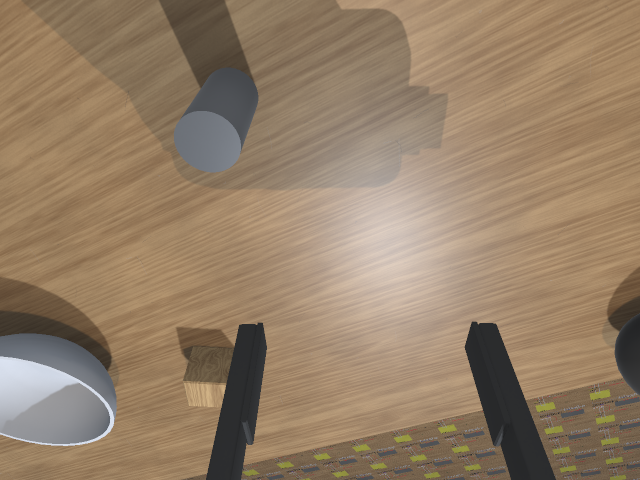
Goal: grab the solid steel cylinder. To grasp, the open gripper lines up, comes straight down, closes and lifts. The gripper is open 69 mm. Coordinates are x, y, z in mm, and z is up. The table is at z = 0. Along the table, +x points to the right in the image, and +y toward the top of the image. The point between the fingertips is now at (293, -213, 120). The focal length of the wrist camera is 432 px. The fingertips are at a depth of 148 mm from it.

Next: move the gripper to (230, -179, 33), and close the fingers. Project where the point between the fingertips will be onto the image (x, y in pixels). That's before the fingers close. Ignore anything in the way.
(219, 130)

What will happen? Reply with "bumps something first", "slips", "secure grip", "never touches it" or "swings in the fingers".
secure grip

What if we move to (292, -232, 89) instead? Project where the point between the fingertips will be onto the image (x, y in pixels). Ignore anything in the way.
(357, 306)

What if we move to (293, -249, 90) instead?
(356, 332)

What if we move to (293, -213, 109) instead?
(363, 310)

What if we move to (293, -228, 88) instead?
(358, 296)

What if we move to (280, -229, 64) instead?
(328, 260)

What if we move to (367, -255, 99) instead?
(526, 361)

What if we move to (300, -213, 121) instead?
(386, 337)

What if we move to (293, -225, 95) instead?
(359, 304)
